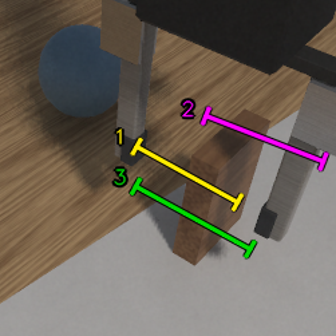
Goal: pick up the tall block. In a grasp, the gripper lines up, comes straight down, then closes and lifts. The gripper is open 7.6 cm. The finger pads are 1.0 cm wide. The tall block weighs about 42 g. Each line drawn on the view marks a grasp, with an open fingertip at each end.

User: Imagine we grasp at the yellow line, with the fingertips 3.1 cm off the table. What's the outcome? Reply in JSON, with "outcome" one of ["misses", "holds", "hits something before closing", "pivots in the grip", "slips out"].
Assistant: {"outcome": "holds"}
